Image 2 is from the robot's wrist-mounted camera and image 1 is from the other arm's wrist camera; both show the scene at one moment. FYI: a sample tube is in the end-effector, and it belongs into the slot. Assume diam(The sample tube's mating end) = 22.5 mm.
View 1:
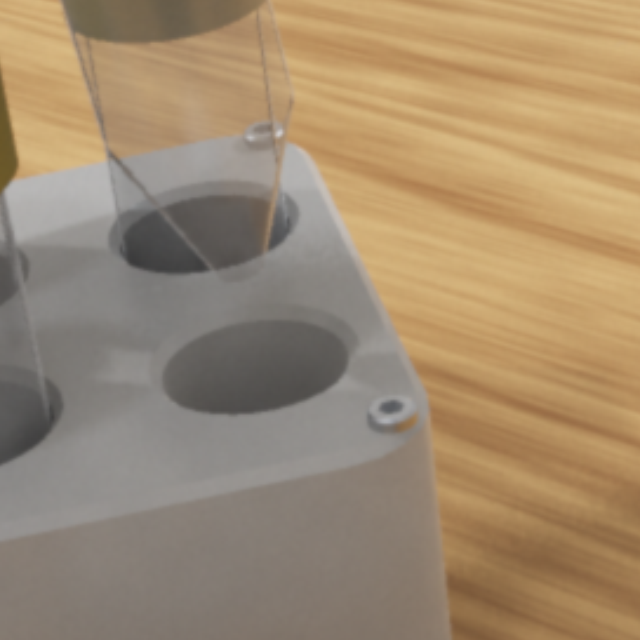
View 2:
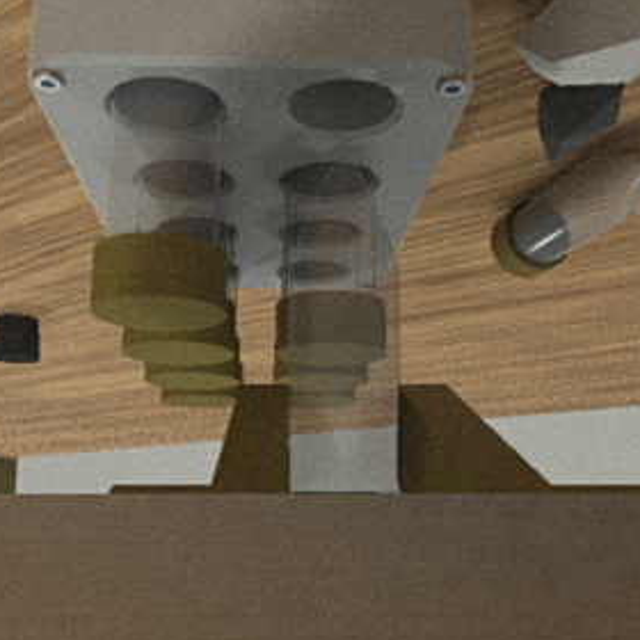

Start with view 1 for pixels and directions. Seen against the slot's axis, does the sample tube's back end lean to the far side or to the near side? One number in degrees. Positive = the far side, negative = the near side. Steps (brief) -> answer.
If it were straight, the sample tube would be seen about 62° from end-on
It's seen about 61° from end-on
Its back end leans 62 - 61 = 1° to the near side, so its tip points to the far side
Answer: -1
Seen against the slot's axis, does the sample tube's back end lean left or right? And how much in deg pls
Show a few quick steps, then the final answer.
Tip at (241, 269)
30 mm back along its center line: (176, 41)
If it were straight, that would be at (206, 33)
The difference has a component of 30.6 px left
At about 8.93 px/mm, that's 30.6 / 8.93 = 3.4 mm
Its back end leans asin(3.4 / 30) = 7° that way, so its tip points right
Answer: left, 7°
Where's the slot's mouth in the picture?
(253, 357)
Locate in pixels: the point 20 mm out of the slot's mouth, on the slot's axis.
(232, 210)
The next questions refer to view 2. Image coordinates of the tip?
(343, 166)
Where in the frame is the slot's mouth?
(341, 112)
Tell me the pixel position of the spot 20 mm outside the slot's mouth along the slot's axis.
(343, 200)
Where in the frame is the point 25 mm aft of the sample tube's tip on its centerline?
(344, 284)
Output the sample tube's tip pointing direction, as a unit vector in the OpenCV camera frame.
[0.01, -0.99, 0.10]
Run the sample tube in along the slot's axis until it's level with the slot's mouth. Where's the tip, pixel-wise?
(343, 112)
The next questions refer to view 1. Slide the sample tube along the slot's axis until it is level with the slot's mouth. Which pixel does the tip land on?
(253, 358)
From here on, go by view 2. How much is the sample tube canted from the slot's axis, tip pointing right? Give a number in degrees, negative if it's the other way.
+1
